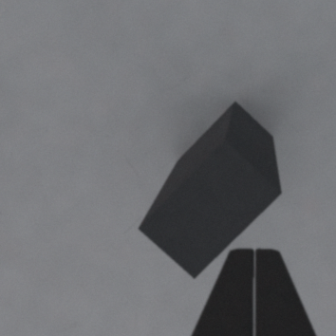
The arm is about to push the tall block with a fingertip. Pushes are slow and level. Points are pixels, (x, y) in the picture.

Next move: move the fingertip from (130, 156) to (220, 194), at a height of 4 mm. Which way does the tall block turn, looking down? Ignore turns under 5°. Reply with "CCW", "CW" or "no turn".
CCW

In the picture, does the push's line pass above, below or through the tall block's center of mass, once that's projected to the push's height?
Below it

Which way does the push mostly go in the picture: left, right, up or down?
right
